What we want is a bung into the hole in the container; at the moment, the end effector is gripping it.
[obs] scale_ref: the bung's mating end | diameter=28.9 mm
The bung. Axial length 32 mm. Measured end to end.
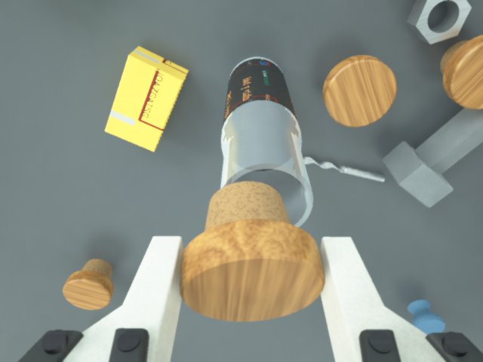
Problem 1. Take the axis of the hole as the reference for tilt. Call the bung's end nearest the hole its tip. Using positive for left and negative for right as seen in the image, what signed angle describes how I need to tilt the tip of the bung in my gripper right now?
-3°
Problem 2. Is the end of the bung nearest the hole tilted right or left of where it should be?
left
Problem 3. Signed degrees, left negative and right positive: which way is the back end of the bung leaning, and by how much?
+3°
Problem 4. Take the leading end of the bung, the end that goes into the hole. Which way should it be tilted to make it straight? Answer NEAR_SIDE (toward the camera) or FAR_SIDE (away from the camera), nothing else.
FAR_SIDE
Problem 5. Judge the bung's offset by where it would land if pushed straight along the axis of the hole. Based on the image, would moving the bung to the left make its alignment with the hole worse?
Yes
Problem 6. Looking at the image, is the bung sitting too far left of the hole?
Yes
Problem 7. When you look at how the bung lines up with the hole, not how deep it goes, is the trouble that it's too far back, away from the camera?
No
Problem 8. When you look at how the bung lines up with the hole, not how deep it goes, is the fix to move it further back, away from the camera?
Yes
